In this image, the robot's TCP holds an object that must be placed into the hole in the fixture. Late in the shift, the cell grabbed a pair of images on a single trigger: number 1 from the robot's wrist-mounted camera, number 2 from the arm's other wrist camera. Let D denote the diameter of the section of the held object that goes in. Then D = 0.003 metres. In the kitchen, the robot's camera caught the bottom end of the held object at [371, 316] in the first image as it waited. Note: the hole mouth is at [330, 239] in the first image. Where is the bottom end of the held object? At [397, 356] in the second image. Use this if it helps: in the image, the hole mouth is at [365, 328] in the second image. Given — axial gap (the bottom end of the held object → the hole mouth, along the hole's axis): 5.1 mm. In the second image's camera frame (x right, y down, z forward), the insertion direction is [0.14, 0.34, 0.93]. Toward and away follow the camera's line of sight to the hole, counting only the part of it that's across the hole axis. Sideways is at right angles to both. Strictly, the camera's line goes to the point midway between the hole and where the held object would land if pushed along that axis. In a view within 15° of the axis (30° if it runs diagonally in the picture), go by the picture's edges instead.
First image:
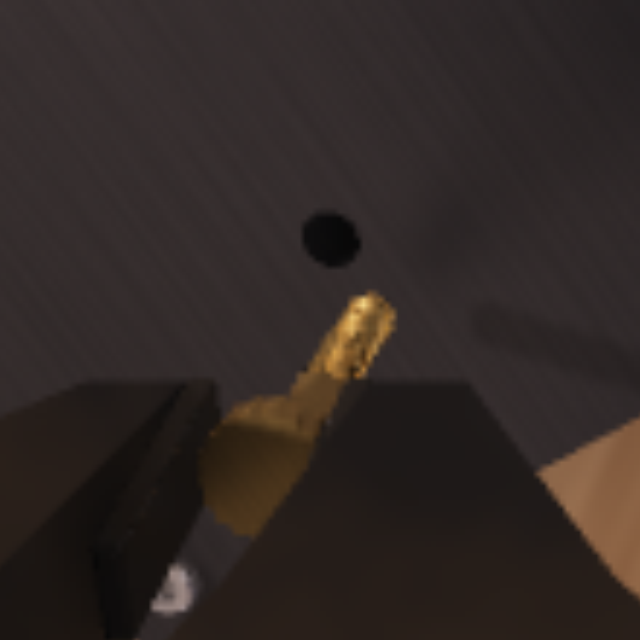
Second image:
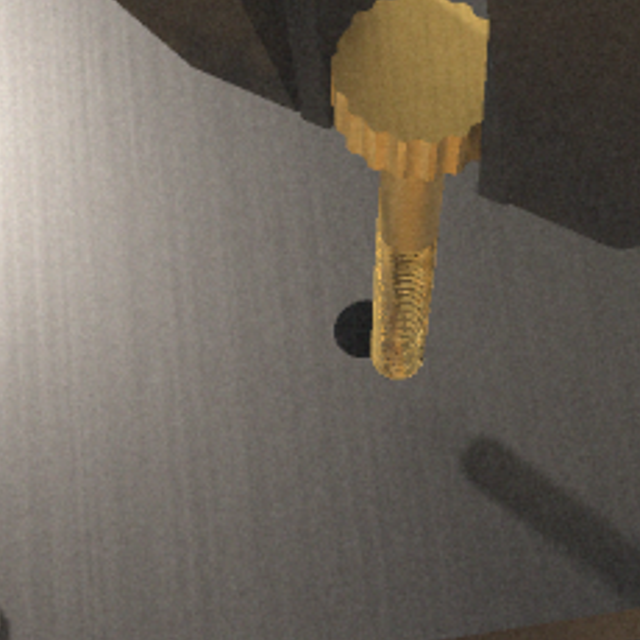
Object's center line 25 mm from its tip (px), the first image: [273, 466]
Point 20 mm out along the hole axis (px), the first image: [196, 369]
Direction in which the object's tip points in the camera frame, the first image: [0.00, -0.28, 0.96]
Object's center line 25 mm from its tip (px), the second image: [418, 92]
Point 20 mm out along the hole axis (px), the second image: [292, 147]
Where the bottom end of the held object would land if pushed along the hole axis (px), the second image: [411, 393]
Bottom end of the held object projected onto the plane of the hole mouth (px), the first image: [400, 284]

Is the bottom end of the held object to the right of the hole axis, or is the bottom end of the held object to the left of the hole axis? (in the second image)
Right

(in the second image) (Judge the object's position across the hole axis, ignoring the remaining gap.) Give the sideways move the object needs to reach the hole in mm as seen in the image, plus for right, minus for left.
-1.2 mm

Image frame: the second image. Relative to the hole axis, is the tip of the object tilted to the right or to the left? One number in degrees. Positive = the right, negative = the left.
-11

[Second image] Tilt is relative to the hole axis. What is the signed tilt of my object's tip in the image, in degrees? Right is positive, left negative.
-11°

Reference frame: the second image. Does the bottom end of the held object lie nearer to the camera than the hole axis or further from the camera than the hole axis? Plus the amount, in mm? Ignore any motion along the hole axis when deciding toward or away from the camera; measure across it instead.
Nearer, 5.1 mm

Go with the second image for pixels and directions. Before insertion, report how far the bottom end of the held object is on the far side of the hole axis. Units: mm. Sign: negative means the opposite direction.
-5.1
